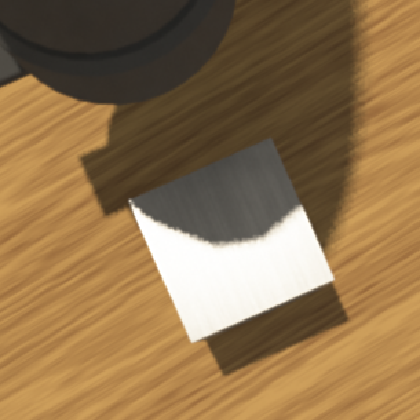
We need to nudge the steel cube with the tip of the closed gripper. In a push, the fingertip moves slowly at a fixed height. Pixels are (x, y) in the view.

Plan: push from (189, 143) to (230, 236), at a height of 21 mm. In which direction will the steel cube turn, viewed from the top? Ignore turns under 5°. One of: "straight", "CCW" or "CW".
straight
